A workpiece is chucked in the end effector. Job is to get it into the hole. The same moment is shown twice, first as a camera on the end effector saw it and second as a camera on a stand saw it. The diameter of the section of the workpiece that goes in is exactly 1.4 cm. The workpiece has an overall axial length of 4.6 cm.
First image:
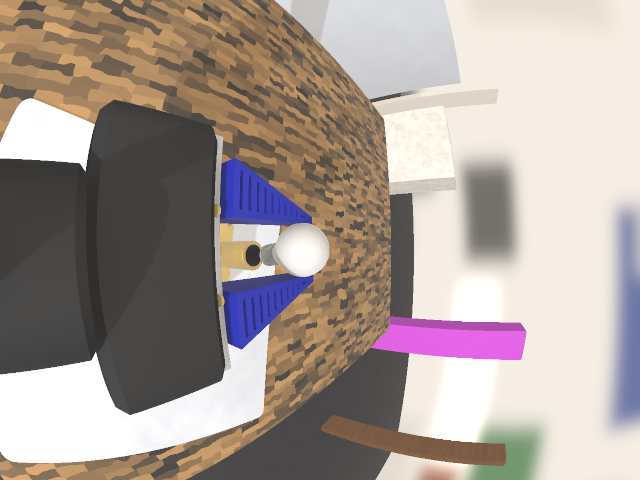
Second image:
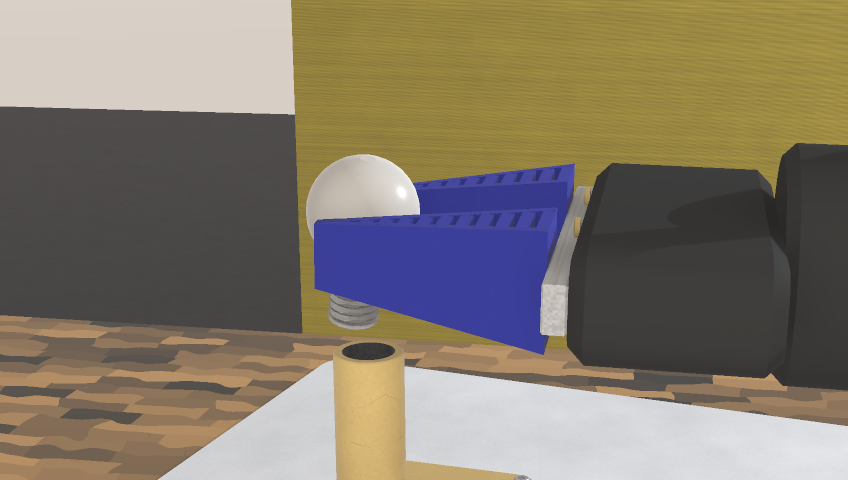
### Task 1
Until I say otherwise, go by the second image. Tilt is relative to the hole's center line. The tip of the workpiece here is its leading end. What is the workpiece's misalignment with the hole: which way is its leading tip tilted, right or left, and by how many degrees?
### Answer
Left, 6 degrees

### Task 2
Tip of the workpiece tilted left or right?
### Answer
Left

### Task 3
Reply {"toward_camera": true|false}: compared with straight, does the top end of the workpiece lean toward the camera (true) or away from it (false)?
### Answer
{"toward_camera": true}

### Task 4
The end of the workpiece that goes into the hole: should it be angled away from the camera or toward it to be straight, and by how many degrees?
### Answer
Toward the camera, 8°

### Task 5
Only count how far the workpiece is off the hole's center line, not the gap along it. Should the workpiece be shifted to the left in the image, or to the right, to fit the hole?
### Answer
It should be shifted to the right.

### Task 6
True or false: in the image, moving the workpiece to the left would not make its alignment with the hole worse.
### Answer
False

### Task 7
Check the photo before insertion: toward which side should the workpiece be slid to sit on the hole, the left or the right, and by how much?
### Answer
The right, 4.0 mm
